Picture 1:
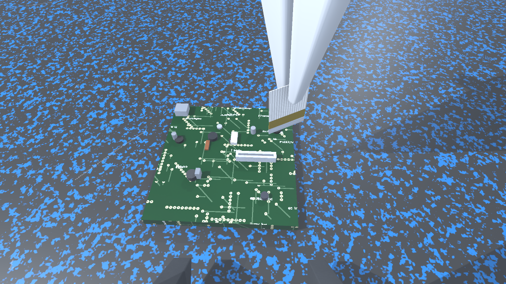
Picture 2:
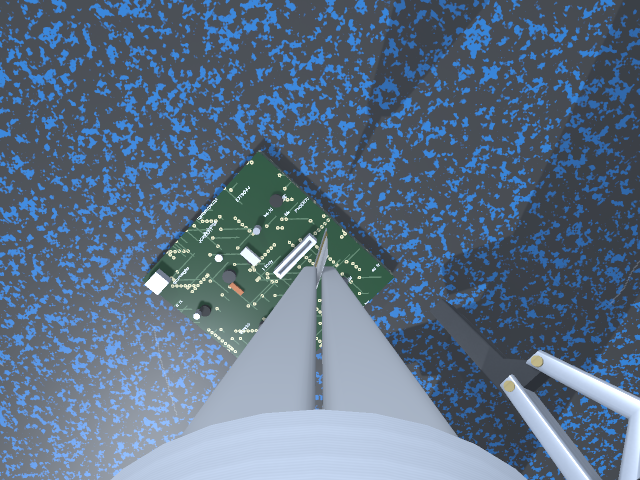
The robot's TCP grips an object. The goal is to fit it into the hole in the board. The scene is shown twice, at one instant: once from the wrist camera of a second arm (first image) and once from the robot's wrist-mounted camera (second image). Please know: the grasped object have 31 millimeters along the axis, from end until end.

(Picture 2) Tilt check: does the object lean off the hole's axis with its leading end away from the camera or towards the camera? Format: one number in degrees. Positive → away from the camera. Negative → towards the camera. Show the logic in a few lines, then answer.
Leading end at (318, 251)
30 mm back along its center line: (318, 280)
If it were straight, that would be at (318, 276)
The difference has a component of 4.0 px away from the camera
At about 2.59 px/mm, that's 4.0 / 2.59 = 1.5 mm
Its tail end leans asin(1.5 / 30) = 3° that way, so its leading end points towards the camera
So: -3
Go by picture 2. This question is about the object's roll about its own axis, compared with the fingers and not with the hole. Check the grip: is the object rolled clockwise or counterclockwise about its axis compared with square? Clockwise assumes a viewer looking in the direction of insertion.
Clockwise
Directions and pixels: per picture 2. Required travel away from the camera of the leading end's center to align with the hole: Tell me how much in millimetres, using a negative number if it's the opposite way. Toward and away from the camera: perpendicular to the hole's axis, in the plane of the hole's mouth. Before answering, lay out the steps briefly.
Picture 2: leading end at (318, 251), hole at (294, 257)
Picture 1: leading end at (286, 127), hole at (255, 154)
Let g be the gap along the axis, d the offset away from picture 2's camera, and s the offset to the right in picture 2
s ≈ 10.4 mm
In picture 2 it looks -4.2 mm out along the axis: 0.32 g + 0.95 d - 0.06 s = -4.2
In picture 1 it looks 15.1 mm out along the axis: 0.57 g - 0.48 d - 0.66 s = 15.1
Solving: g = 27.5 mm, d = -13.0 mm
So: 13.0
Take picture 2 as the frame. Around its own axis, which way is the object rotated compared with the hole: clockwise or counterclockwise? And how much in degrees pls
Counterclockwise, 26 degrees
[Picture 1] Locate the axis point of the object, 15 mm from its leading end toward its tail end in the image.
(288, 108)
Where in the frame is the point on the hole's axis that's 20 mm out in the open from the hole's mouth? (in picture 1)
(256, 134)
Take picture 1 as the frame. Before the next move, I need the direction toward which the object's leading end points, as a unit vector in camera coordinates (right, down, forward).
[0.04, 0.58, 0.81]
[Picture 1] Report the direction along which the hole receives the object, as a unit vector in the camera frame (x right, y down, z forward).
[0.01, 0.61, 0.79]
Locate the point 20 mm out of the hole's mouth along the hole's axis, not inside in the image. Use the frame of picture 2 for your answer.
(292, 271)
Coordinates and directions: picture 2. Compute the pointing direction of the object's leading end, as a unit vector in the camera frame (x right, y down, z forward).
[0.00, -0.33, 0.94]
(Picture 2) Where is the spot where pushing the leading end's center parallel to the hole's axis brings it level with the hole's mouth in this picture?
(319, 233)
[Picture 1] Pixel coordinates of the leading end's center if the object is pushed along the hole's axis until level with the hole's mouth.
(282, 155)
